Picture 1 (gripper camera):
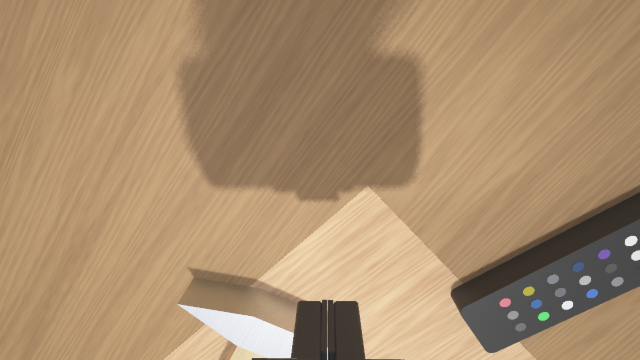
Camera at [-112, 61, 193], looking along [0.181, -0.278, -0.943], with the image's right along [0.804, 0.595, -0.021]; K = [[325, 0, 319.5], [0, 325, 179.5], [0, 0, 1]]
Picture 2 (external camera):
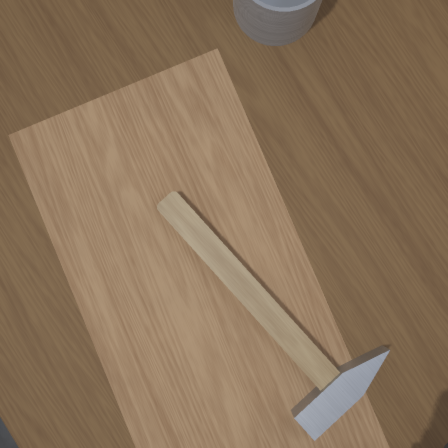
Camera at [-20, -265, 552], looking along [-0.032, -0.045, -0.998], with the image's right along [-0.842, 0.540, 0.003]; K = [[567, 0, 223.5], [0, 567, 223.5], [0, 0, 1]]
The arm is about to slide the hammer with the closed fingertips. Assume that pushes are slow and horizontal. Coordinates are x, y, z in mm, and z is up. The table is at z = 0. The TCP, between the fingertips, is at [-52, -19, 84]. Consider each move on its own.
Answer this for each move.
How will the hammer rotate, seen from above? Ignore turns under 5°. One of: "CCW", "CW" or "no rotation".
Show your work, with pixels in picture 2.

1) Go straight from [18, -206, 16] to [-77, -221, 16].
Center of mass: [324, 380]
Path: [222, 330] to [297, 261]
Looking along the push, its line passes 99 mm left of the center of mass.
Pushing on the left turns it clockwise.
Answer: CW

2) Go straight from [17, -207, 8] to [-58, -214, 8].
Center of mass: [324, 380]
Path: [221, 327] to [284, 279]
Looking along the push, its line passes 97 mm left of the center of mass.
Pushing on the left turns it clockwise.
Answer: CW

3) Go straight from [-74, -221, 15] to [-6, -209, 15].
Center of mass: [324, 380]
Path: [295, 263] to [241, 313]
Looking along the push, its line passes 99 mm right of the center of mass.
Pushing on the right turns it counterclockwise.
Answer: CCW

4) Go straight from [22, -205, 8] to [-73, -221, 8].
Center of mass: [324, 380]
Path: [219, 332] to [293, 264]
Looking along the push, its line passes 99 mm left of the center of mass.
Pushing on the left turns it clockwise.
Answer: CW

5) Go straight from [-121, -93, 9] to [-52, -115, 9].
Center of mass: [324, 380]
Path: [409, 350] to [336, 370]
Looking along the push, its line passes 5 mm right of the center of mass.
Pushing on the right turns it counterclockwise.
Answer: CCW
